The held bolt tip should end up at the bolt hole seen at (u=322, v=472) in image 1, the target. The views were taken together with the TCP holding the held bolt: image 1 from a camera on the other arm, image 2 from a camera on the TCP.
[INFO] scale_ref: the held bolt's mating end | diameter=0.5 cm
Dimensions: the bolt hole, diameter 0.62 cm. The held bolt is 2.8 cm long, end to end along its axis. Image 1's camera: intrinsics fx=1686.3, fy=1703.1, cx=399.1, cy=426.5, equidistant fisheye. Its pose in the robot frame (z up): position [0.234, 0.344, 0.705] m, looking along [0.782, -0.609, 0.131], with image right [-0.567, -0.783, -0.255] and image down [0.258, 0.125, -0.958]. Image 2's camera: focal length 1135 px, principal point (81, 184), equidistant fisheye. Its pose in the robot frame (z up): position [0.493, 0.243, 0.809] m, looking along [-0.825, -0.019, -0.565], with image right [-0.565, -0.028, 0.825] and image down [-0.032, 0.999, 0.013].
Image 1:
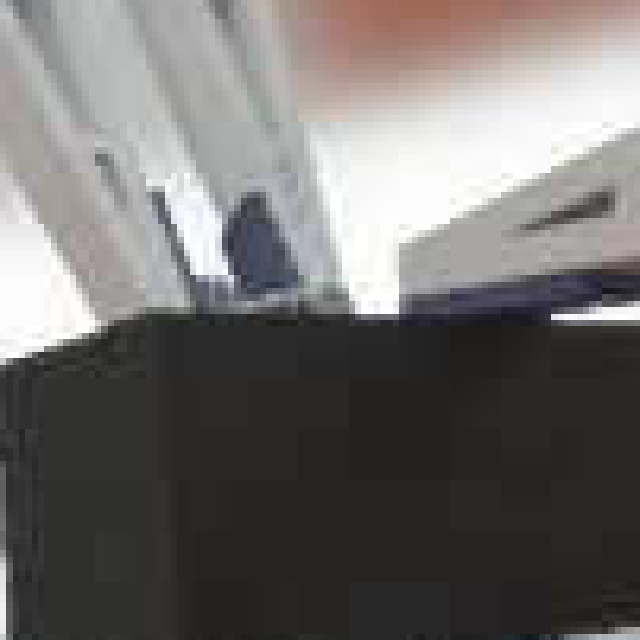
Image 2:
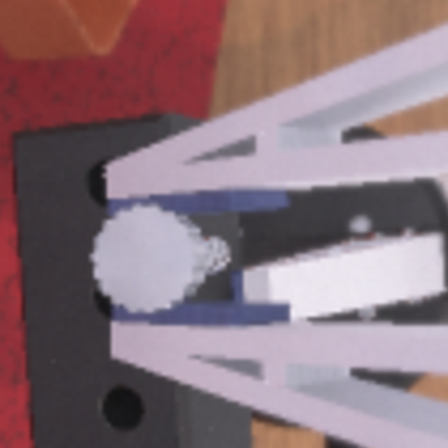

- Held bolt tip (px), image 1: (335, 308)
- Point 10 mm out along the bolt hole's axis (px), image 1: (264, 481)
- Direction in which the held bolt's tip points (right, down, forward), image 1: [0.60, -0.05, -0.80]
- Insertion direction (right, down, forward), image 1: [0.60, -0.10, -0.79]
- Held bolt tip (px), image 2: (211, 254)
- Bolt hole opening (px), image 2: (113, 296)
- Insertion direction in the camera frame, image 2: [0.43, 0.03, 0.90]
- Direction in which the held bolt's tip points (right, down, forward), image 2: [0.38, 0.04, 0.93]
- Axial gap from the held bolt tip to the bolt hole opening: 2.8 mm
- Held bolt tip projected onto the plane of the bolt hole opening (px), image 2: (218, 254)
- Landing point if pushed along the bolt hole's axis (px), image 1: (352, 303)
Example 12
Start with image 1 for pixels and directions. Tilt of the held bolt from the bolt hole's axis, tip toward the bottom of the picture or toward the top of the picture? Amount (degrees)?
Can't tell exactly from this view: probably between 3° up and 36° down. A closer look or another angle would help.
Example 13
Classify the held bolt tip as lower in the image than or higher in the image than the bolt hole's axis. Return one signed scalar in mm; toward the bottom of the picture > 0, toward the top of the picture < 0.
-14.7
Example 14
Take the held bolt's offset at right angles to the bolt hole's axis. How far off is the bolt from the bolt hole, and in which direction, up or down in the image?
14.7 mm up
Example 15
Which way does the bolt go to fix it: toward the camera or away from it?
Toward the camera, 7.5 mm.
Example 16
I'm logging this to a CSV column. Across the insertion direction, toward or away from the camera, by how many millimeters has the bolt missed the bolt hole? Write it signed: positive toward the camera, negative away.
-7.5
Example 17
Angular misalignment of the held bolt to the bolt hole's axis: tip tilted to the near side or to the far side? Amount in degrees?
Can't tell exactly from this view: probably between 26° to the near side and 15° to the far side. I'd look again from closer, or from another side.
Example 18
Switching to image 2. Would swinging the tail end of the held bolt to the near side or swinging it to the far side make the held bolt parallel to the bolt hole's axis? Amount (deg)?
3° to the far side
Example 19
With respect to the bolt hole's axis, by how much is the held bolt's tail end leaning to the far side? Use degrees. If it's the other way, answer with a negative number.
-3
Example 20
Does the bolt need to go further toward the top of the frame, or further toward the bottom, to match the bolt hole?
Further toward the bottom
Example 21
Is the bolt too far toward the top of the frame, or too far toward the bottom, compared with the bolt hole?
Too far toward the top
